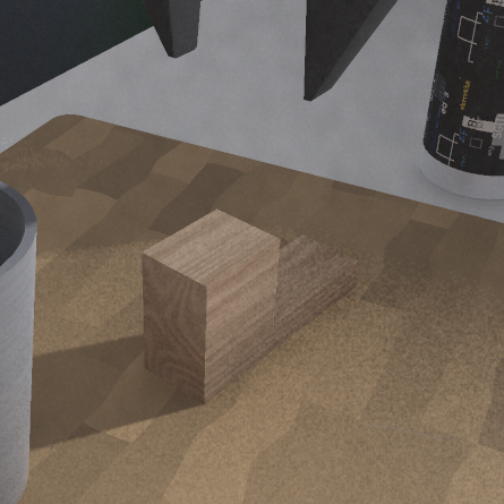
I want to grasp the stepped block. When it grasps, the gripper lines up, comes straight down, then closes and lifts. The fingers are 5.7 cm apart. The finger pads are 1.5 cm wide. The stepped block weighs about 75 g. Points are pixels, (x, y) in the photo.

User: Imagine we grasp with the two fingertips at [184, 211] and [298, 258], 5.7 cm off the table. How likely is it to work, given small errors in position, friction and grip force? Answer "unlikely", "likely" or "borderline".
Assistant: borderline
